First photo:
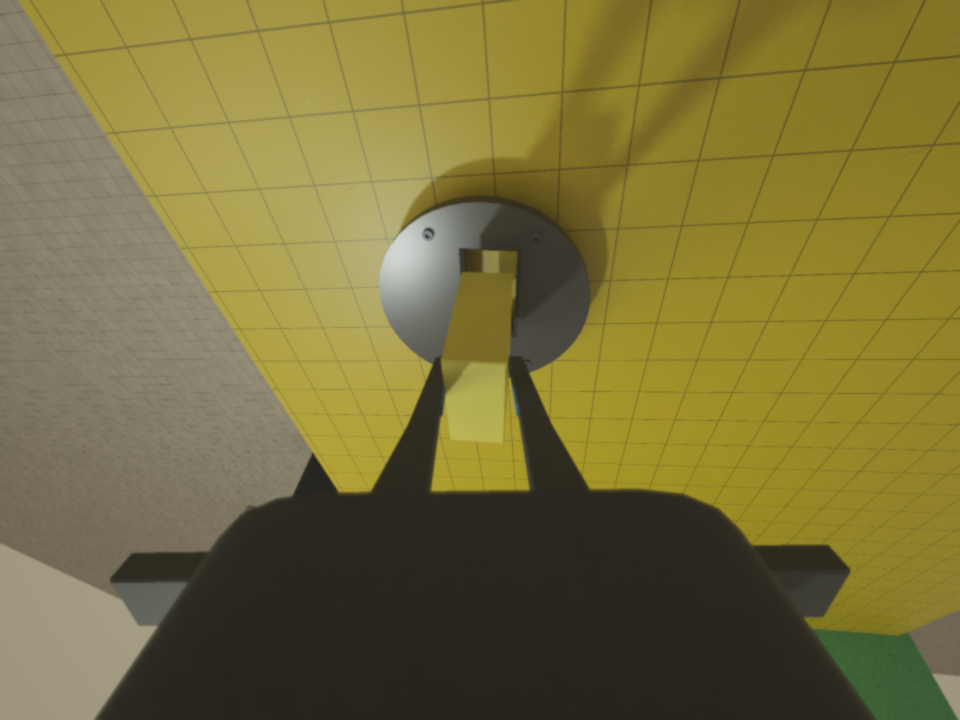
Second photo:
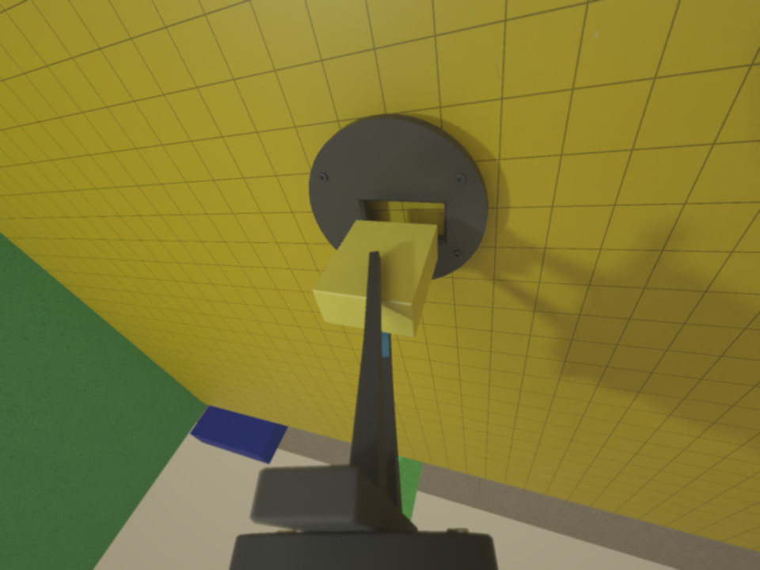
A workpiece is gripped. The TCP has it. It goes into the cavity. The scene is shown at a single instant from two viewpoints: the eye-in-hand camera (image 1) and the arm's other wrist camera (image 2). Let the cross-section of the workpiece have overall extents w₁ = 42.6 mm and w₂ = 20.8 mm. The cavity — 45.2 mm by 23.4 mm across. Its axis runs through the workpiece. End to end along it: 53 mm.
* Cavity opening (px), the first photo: [490, 296]
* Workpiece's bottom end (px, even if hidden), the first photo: [487, 314]
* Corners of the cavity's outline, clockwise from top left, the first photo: [463, 252], [517, 253], [513, 334], [467, 332]
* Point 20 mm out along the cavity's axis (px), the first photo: [486, 322]
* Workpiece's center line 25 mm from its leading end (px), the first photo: [482, 351]
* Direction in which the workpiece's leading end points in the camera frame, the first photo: [0.10, -0.68, 0.72]
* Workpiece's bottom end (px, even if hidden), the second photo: [397, 238]
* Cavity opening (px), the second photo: [402, 222]
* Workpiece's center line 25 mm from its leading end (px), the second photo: [383, 269]
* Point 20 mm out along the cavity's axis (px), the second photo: [393, 243]
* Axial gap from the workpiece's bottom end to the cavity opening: 15.3 mm
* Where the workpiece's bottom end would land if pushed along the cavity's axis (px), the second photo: [404, 222]
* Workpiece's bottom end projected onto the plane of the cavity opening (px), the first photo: [490, 294]
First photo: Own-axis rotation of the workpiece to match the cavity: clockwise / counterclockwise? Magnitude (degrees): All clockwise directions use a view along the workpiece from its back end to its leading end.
0.0°
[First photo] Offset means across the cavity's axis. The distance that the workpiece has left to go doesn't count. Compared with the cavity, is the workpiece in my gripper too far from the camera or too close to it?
It's too close to the camera.
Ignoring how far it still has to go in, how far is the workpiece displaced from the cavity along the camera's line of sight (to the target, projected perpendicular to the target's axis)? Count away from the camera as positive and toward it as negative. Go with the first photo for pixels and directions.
-1.0 mm
